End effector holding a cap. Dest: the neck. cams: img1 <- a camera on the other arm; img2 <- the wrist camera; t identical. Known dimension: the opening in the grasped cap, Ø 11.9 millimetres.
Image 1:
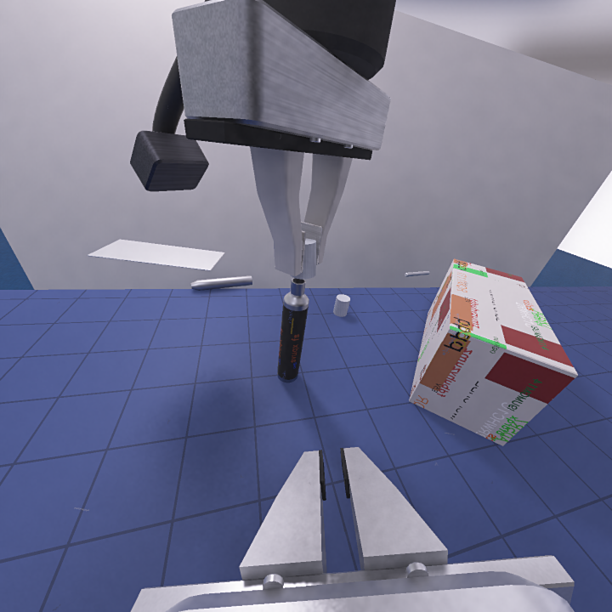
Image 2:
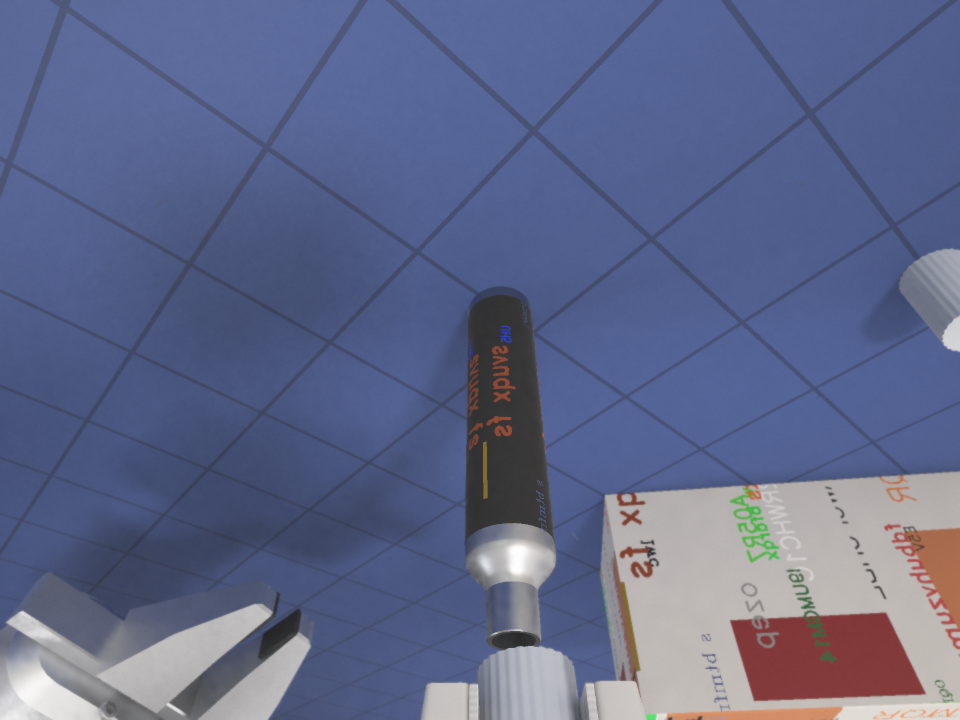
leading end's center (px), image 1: (303, 274)
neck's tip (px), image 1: (298, 280)
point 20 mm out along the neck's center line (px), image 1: (301, 252)
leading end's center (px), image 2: (525, 671)
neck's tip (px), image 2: (513, 641)
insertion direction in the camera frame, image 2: [0.00, -0.70, 0.71]
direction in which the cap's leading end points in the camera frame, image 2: [-0.01, -0.58, 0.82]
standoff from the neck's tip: 5 mm
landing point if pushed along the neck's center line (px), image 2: (524, 644)
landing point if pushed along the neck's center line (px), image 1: (302, 280)
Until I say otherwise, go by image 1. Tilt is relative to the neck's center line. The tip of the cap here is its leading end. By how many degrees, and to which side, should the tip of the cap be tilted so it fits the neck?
7° to the left
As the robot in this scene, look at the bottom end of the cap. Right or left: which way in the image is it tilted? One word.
right
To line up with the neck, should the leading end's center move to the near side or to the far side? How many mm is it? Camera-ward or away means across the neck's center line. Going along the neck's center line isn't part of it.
1 mm to the near side
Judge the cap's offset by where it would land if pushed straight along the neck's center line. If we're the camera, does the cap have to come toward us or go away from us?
toward us
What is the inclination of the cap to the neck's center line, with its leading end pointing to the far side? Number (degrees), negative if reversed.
-6
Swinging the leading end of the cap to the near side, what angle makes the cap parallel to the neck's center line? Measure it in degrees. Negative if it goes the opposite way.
-6
